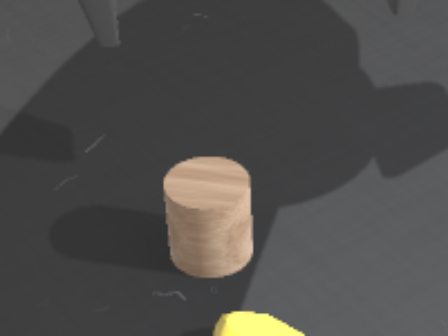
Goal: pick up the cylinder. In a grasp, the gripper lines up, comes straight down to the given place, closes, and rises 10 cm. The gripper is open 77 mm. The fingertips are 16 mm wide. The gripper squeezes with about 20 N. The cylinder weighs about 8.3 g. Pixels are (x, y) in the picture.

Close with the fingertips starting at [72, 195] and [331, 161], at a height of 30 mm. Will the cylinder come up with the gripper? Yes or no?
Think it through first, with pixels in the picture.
Way in: clear.
Between the pads: nothing. They close 3 mm short of it.
Answer: No
